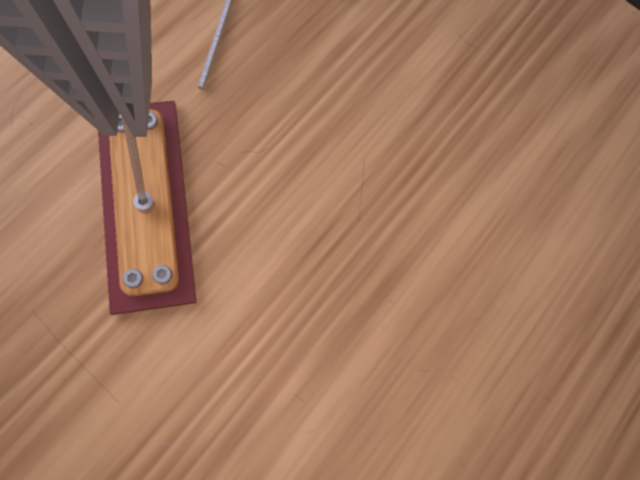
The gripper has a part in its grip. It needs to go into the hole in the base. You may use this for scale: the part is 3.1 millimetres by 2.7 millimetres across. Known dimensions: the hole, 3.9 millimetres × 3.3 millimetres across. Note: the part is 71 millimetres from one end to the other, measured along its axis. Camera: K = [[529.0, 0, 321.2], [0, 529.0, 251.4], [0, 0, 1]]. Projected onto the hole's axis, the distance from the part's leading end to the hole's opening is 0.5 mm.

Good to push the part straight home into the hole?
Not yet. Swing the part's top 5.1° left and 14.7° down in the image, pivoting on its tip. Turn it 9.4° counterclockwise, as seen from its top. Move the part 1.3 mm down in the image. Then slide it straight in.
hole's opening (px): [142, 200]
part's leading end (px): [142, 196]
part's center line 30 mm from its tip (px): [131, 139]
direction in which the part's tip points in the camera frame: [-0.18, 0.49, 0.85]
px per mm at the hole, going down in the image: 2.7
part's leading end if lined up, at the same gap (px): [142, 200]
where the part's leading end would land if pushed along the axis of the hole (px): [142, 197]
